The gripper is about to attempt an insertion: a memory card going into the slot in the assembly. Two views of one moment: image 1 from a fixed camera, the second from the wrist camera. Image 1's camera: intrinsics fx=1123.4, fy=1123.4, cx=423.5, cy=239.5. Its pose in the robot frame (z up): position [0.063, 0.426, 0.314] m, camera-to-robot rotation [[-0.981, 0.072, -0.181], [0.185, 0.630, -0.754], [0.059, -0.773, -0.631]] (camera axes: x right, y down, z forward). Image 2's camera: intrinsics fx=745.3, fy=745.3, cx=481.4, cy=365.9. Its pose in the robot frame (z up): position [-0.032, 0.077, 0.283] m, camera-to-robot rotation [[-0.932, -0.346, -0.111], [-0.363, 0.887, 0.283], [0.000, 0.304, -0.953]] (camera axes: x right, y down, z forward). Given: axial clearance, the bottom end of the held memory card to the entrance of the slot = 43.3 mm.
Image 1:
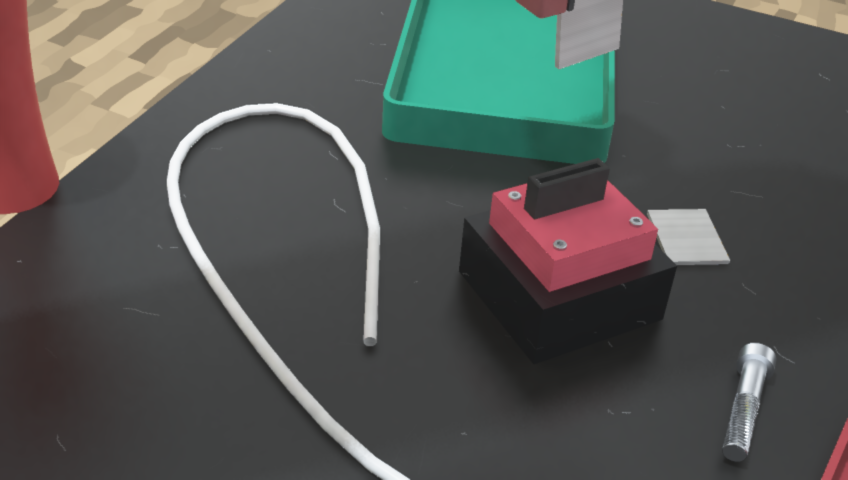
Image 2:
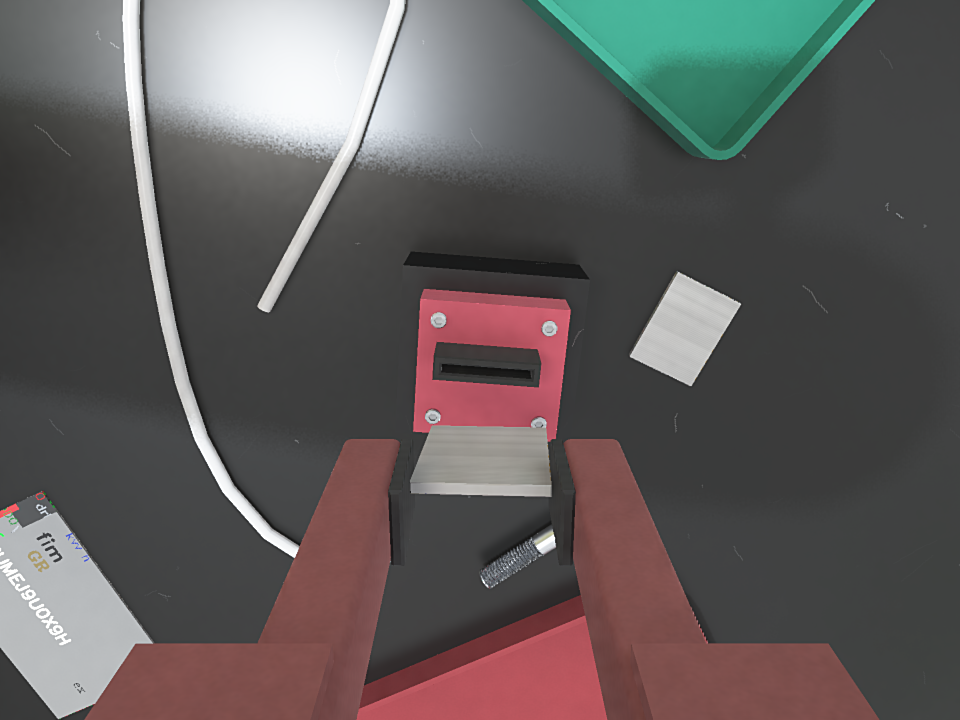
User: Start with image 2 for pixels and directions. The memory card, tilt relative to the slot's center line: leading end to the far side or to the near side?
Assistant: Far side
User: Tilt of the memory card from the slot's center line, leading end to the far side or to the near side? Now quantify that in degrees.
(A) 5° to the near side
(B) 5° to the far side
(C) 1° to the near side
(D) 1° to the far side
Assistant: B
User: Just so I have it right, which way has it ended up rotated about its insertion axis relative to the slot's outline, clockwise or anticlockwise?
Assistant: Anticlockwise
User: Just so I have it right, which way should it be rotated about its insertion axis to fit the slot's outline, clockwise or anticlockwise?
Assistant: Clockwise
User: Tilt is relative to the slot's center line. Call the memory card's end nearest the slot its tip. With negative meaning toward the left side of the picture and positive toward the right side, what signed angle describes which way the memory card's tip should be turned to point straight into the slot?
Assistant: -3°
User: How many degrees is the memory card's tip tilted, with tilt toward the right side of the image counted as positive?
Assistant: 3°
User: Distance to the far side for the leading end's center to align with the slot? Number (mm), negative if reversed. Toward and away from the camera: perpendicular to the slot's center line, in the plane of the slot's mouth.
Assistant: 1.2
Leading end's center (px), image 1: (587, 58)
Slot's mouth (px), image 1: (569, 171)
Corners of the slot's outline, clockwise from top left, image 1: (537, 178), (597, 161), (601, 165), (541, 182)
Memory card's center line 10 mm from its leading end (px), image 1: (589, 29)
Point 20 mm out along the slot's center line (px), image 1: (578, 122)
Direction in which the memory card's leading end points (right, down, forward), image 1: [0.03, 0.80, 0.60]
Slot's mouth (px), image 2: (486, 372)
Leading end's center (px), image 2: (488, 430)
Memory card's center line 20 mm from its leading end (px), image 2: (483, 464)
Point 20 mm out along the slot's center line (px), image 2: (487, 398)
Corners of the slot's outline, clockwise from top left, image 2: (441, 364), (532, 371), (531, 379), (440, 373)
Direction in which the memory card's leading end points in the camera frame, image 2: [0.05, -0.23, 0.97]
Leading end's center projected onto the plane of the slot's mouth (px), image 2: (487, 367)
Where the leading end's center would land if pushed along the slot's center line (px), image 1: (567, 169)
